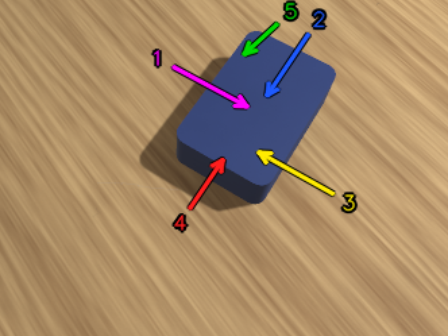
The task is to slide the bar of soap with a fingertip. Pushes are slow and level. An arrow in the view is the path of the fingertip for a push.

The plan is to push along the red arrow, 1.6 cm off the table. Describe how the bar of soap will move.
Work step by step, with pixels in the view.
The push goes from (190, 207) to (222, 159).
In the view, it goes mostly up.
The center of mass is at (255, 114).
The push's line passes through the center of mass.
Pushing up, through the center of mass, slides it with almost no turn.
Answer: It slides along with almost no turn.
